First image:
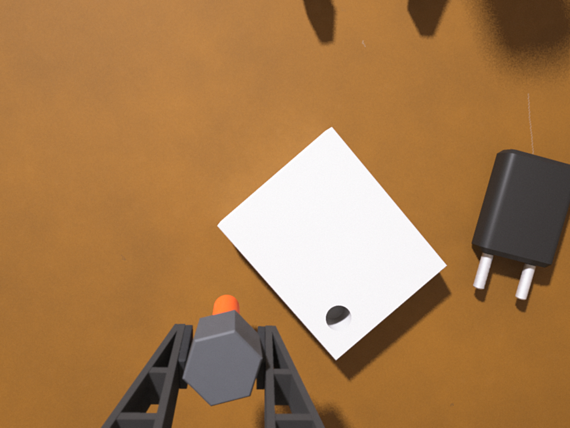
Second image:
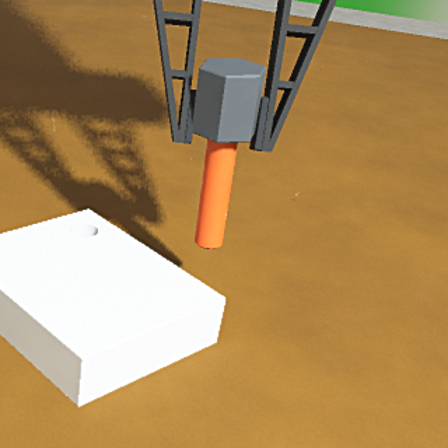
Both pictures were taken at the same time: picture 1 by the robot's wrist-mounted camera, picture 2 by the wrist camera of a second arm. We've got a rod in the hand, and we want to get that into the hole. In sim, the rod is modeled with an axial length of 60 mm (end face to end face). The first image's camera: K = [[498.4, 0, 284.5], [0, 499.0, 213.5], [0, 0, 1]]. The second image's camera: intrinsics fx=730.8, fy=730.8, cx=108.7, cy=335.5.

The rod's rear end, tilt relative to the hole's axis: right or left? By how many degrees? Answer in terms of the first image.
right, 2°
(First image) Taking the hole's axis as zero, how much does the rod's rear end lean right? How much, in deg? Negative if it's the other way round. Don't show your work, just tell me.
2
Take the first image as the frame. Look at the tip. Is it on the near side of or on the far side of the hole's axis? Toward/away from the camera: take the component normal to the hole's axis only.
near side
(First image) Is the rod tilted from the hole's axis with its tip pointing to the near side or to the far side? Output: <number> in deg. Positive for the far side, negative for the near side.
0
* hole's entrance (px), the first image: [338, 318]
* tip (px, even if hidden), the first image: [226, 306]
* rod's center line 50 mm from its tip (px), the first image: [223, 354]
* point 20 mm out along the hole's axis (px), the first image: [347, 334]
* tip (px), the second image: [208, 243]
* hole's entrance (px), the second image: [84, 230]
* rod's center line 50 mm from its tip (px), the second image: [228, 100]
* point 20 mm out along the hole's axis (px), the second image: [88, 177]
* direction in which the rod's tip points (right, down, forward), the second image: [-0.05, 0.81, 0.59]
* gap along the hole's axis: 2 mm
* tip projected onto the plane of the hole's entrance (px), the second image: [206, 248]
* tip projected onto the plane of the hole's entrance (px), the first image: [227, 305]
